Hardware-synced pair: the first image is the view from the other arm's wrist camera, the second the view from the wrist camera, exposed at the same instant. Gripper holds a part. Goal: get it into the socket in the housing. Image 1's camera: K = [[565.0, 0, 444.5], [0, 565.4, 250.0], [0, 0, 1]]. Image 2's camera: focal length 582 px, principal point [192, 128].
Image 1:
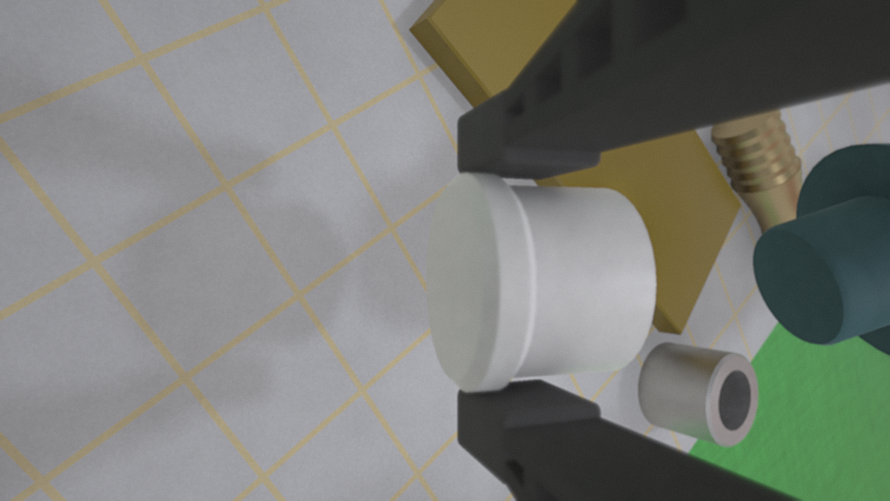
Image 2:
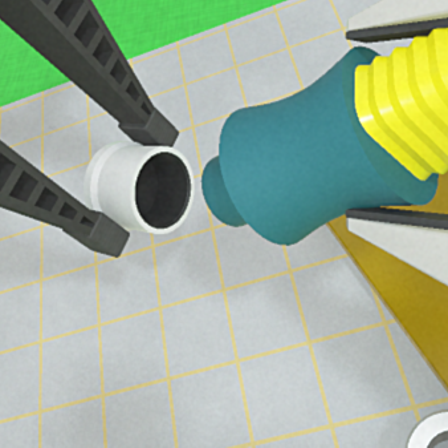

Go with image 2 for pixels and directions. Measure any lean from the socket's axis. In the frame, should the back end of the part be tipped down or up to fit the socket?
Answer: down
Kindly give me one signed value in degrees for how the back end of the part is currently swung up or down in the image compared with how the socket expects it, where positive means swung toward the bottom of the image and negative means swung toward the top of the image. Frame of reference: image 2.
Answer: -21.2°
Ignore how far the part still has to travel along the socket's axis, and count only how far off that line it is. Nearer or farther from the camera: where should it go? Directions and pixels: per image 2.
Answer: farther
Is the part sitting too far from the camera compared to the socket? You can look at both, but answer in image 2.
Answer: No
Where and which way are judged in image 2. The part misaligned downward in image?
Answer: No
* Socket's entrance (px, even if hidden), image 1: [598, 279]
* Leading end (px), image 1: [793, 286]
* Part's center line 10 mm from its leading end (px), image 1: [850, 267]
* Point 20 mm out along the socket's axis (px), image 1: [706, 277]
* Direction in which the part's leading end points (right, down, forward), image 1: [-0.95, 0.31, -0.07]
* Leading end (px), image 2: [226, 192]
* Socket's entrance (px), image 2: [164, 190]
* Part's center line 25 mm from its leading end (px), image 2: [298, 162]
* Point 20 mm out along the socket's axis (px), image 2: [209, 195]
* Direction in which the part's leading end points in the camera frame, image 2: [-0.67, 0.36, 0.64]
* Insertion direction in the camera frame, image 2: [-0.71, 0.00, 0.70]
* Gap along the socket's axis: 31.5 mm
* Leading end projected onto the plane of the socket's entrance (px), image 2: [150, 184]
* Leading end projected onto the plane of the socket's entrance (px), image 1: [620, 290]
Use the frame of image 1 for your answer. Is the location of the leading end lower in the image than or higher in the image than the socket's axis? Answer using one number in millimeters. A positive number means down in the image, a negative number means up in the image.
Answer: 1.7
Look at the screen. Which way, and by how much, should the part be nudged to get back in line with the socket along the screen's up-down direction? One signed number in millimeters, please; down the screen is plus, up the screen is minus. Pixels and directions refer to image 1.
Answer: -1.7 mm
